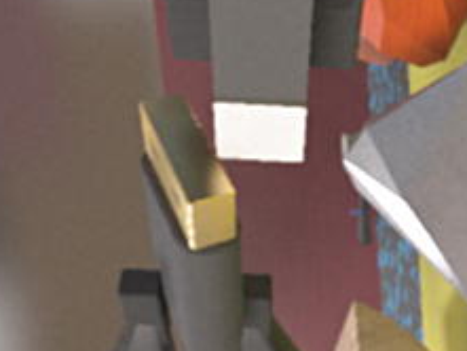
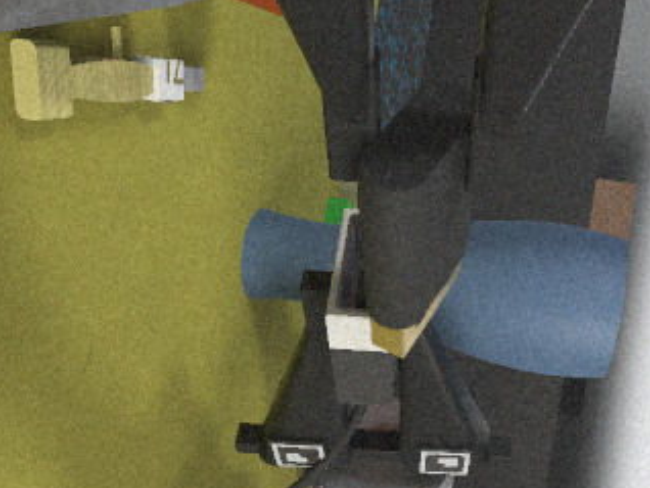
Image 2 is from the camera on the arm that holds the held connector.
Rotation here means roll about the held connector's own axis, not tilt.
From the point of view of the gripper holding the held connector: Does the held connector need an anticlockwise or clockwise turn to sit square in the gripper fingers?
anticlockwise

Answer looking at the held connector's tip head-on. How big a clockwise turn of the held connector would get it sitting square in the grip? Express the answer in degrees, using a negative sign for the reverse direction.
25
